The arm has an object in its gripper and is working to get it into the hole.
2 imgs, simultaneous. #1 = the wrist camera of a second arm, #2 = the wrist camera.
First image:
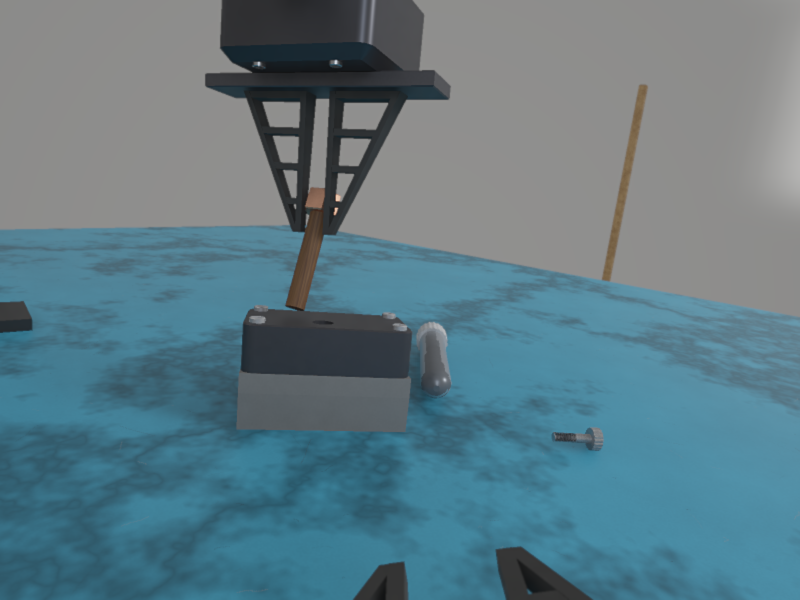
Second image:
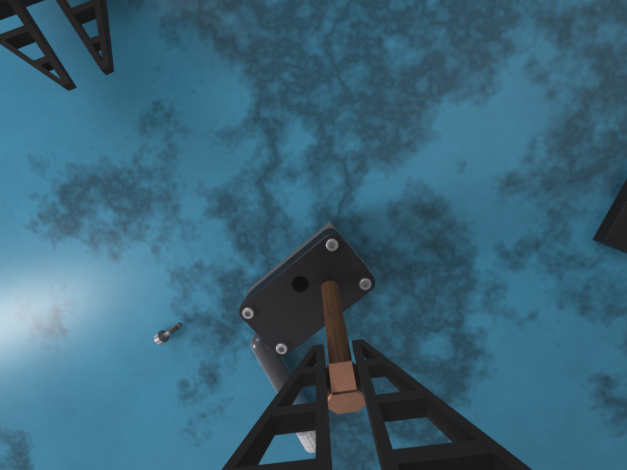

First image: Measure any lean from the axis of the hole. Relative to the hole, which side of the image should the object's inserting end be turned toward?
Right

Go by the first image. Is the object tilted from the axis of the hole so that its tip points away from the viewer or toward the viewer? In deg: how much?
Toward, 18.8°

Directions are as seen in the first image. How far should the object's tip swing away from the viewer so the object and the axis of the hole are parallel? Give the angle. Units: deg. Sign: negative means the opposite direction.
18.8

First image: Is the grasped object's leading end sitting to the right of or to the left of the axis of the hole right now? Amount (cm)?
Left, 1.21 cm

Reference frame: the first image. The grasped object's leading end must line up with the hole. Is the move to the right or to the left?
Right

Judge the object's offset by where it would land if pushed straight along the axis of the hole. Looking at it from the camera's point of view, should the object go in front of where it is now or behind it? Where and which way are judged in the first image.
front

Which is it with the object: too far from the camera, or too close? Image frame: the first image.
Too far from the camera, 9.1 mm.
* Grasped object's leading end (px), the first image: x=294, y=308
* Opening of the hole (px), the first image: x=322, y=322
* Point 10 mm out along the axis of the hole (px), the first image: x=324, y=298
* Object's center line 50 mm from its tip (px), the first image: x=323, y=200
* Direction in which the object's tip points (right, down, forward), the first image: [-0.22, 0.96, -0.20]
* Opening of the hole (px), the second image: x=300, y=284
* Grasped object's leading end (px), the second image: x=329, y=286
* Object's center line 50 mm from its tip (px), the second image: x=344, y=392
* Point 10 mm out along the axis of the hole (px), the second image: x=299, y=292
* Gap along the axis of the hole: 0.38 cm
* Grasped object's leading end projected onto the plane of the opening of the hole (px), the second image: x=329, y=284
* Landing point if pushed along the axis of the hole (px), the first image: x=294, y=316
